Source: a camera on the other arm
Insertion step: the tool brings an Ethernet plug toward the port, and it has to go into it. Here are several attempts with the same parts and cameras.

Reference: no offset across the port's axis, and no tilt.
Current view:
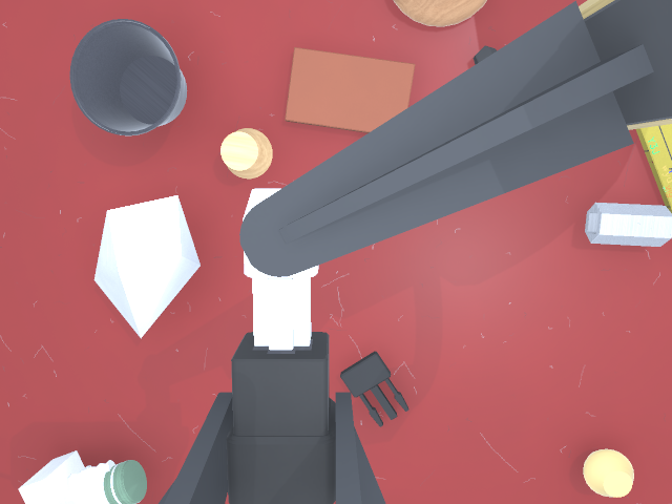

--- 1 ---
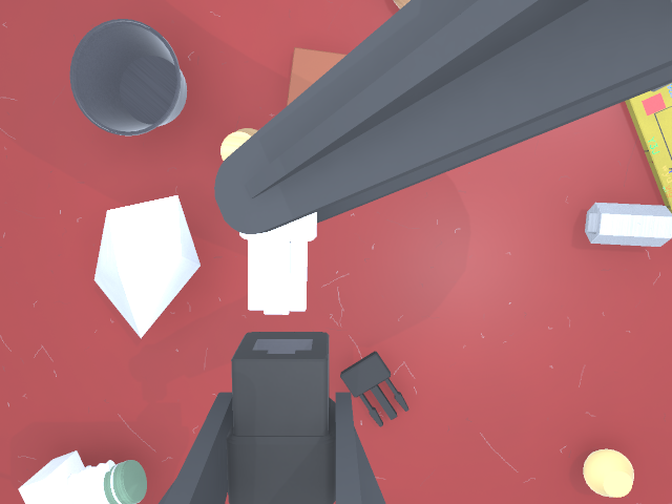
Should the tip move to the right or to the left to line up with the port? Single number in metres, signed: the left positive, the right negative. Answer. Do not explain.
-0.0010
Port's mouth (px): [283, 344]
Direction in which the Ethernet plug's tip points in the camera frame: [-0.04, 0.97, 0.25]

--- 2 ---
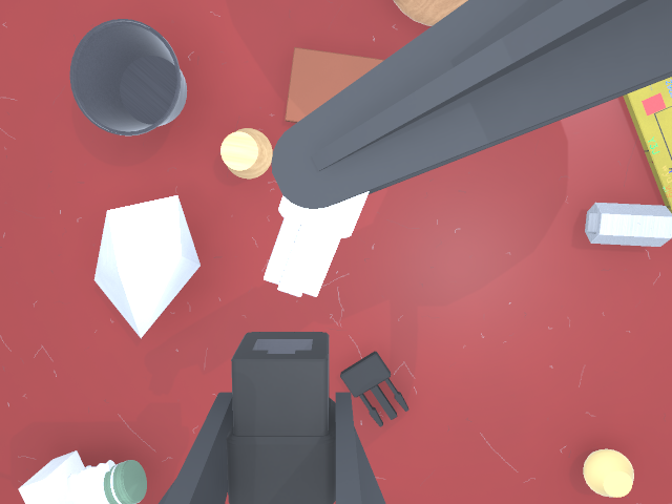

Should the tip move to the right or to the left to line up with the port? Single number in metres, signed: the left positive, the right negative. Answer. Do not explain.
+0.0019
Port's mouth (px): [283, 344]
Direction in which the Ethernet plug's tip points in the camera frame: [-0.35, 0.85, 0.40]

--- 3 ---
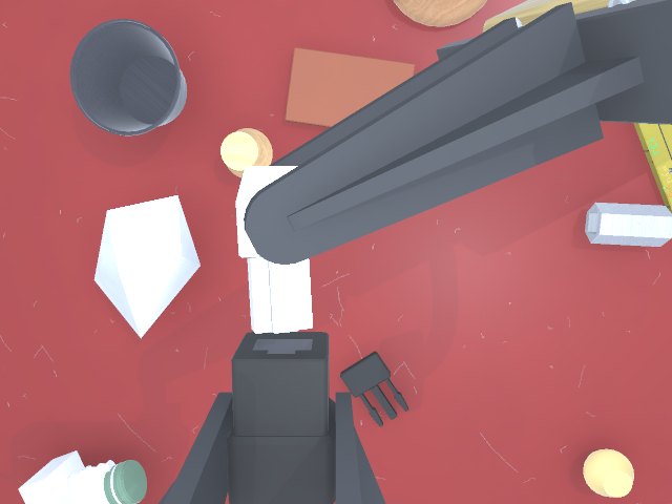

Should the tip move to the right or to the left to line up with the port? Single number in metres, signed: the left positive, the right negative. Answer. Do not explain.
-0.0003
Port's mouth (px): [283, 344]
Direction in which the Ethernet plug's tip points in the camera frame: [0.06, 1.00, 0.00]

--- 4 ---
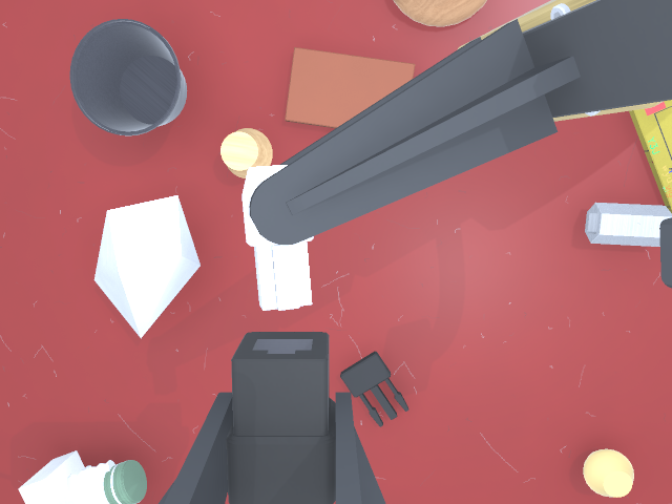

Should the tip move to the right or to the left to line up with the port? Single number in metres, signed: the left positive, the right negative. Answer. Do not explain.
+0.0006
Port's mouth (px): [283, 344]
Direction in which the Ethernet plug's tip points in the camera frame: [0.08, 0.99, 0.11]
